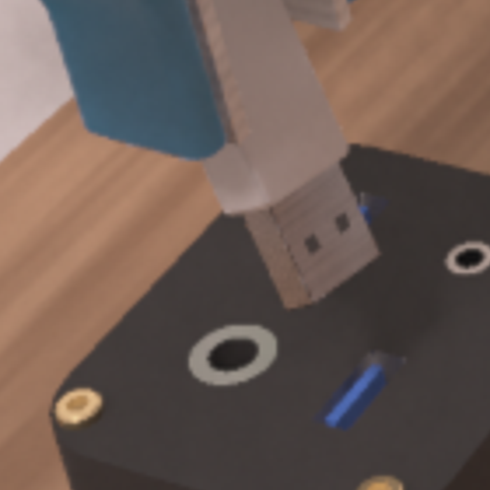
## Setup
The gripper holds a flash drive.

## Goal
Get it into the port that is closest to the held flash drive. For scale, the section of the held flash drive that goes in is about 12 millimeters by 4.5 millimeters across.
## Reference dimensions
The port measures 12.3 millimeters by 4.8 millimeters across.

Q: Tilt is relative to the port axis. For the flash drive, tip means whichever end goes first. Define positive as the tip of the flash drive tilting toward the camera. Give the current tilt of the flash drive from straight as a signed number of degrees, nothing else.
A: 26

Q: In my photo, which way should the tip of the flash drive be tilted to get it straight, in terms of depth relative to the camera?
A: Away from the camera

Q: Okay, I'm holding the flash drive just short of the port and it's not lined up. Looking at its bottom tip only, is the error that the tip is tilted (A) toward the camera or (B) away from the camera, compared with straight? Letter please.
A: A

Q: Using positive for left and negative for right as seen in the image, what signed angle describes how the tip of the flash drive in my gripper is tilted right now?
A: -11°

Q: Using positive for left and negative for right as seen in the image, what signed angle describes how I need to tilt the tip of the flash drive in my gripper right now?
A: 11°

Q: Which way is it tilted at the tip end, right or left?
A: right
